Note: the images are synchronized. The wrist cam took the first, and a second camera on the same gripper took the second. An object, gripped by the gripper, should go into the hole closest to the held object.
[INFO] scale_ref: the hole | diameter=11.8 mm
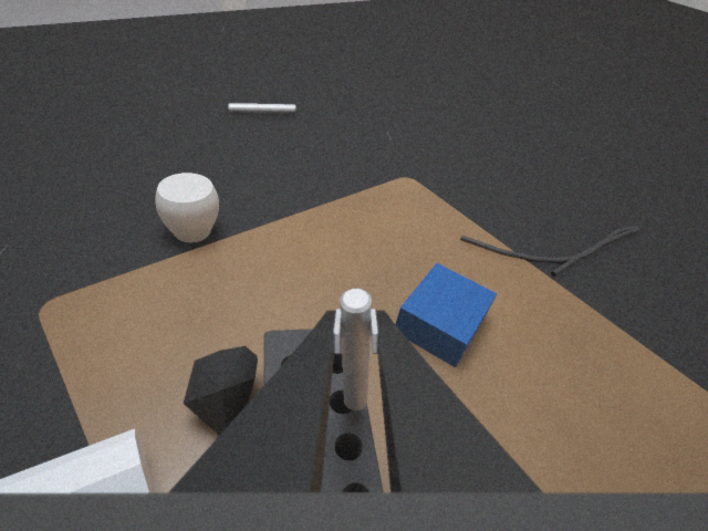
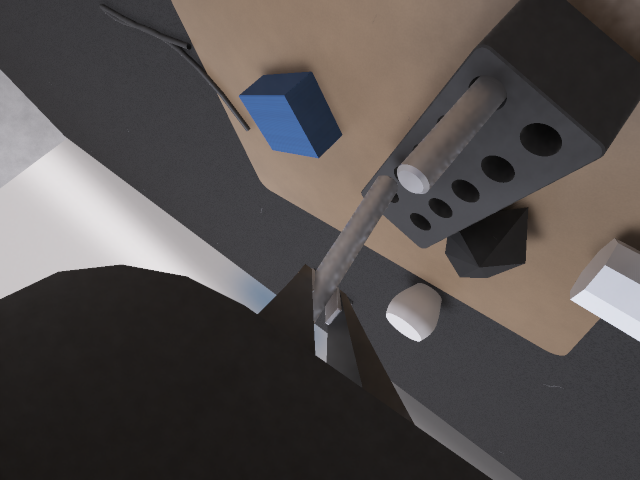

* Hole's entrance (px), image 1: (342, 401)
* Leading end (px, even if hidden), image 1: (355, 400)
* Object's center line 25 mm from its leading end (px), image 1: (355, 369)
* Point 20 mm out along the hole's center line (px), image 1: (347, 377)
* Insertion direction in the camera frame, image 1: [-0.13, 0.72, 0.69]
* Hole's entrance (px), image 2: (405, 177)
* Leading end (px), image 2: (388, 181)
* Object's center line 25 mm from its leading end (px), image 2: (358, 228)
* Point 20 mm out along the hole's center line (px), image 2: (377, 208)
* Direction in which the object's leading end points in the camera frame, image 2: [0.53, -0.78, 0.33]
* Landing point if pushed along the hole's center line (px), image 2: (403, 165)
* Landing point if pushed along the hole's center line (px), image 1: (352, 412)

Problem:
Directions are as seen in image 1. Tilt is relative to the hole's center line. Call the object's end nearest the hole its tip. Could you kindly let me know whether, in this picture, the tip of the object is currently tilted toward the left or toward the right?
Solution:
The tip is tilted toward the right.

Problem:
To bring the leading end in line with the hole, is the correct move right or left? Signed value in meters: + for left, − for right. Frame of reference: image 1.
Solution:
0.006

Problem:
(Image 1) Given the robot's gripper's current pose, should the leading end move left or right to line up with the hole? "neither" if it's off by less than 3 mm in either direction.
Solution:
Left

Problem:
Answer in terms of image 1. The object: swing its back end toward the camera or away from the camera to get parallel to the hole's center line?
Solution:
Away

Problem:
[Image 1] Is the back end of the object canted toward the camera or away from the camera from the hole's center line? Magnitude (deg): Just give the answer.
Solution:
4° toward

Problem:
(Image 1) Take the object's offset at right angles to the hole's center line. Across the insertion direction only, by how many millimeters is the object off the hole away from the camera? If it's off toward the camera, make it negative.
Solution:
-4 mm

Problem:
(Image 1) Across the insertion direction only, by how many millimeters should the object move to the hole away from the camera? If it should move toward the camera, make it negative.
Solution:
+4 mm
